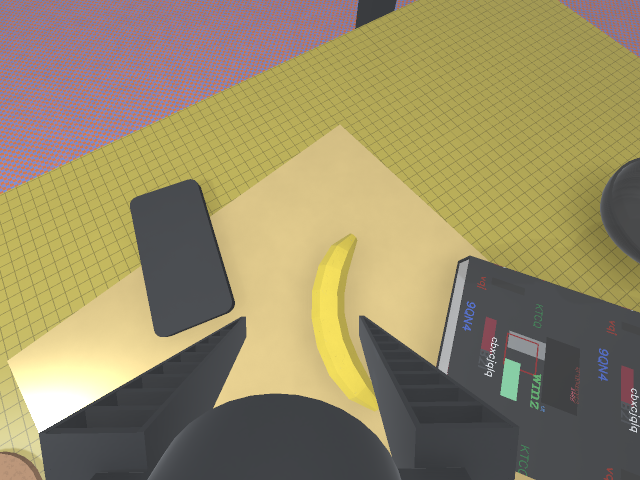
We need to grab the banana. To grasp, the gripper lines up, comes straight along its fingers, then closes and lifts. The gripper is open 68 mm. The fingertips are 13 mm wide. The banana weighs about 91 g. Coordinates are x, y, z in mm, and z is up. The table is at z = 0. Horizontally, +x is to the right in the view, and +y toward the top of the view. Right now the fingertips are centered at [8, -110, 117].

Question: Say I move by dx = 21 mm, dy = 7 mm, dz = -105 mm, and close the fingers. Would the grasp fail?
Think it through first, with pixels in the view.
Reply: Open fingertips: [295, 318] and [364, 318]
Their height above the table: 11 mm
Way in: clear.
The fingers overlap it by 22 mm from their tips.
Width at the pads: 34 mm
Once gripped, the pads press on it about 5° from head-on.
Weight: about 91 g
Center of mass: [337, 315]
The pads can hold that.
Answer: No.

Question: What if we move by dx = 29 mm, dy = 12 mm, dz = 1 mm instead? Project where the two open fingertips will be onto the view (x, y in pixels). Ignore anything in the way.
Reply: [294, 305] and [404, 304]

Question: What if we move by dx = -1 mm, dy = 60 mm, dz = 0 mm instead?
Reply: [252, 232] and [352, 231]

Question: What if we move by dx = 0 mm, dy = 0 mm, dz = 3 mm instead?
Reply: [244, 326] and [359, 325]

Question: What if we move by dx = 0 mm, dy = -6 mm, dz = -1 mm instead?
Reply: [245, 337] and [359, 336]

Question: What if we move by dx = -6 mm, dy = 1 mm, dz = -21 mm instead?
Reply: [246, 325] and [345, 323]

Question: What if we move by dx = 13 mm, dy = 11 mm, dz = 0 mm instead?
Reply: [269, 308] and [379, 307]

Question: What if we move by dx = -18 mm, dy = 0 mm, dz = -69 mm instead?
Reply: [246, 326] and [326, 325]

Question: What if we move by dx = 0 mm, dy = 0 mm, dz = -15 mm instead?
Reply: [252, 326] and [355, 325]
